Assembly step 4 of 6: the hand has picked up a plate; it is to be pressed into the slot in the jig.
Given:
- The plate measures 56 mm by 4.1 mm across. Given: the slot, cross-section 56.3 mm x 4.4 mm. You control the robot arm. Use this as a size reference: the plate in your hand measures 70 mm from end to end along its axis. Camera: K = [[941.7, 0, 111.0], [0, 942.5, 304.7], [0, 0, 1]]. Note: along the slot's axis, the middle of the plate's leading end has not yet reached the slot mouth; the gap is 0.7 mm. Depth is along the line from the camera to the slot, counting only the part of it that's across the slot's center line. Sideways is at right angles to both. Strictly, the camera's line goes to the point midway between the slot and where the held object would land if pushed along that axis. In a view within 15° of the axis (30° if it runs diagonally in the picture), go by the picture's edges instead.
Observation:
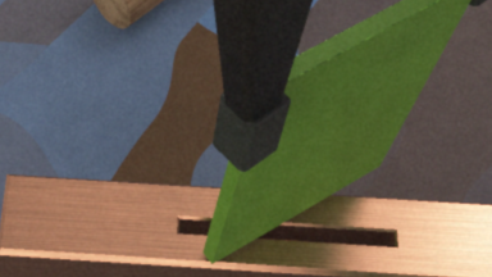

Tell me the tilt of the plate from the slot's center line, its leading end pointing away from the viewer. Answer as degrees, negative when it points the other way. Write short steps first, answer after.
If it were straight, the plate would be seen about 33° from end-on
It's seen about 33° from end-on
Its back end leans 33 - 33 = 0°
Answer: 0
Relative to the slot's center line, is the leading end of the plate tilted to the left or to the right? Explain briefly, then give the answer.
Leading end at [293, 208]
50 mm back along its center line: [344, 90]
If it were straight, that would be at [336, 87]
The difference has a component of 8.7 px to the right
At about 4.71 px/mm, that's 8.7 / 4.71 = 1.8 mm
Its back end leans asin(1.8 / 50) = 2° that way, so its leading end points to the left
Answer: left
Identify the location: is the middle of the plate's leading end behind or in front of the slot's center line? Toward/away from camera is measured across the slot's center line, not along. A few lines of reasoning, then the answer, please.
Leading end at [293, 208], slot at [287, 231]
Gap along the axis ≈ 0.7 mm
Pushed straight in, it lands at [292, 210]
Its miss has a component of 22.2 px away from the viewer
Scale that way ≈ 3.26 px/mm
Offset = 22.2 / 3.26 = 6.8 mm
Answer: behind
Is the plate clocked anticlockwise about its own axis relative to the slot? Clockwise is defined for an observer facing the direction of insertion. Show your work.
Across its leading end, its midline runs from [288, 203] to [298, 214]
Matched to the slot, that would run from [293, 202] to [293, 215]
So it's rolled about 37° anticlockwise
Answer: yes
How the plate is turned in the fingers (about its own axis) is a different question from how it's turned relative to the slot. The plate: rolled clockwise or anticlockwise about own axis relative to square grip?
clockwise
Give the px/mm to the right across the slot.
3.9
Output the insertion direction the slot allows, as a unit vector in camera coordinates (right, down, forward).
[-0.01, 0.43, 0.90]
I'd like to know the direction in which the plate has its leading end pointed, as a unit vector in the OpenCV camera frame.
[-0.04, 0.41, 0.91]
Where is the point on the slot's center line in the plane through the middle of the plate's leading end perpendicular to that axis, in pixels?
[287, 230]
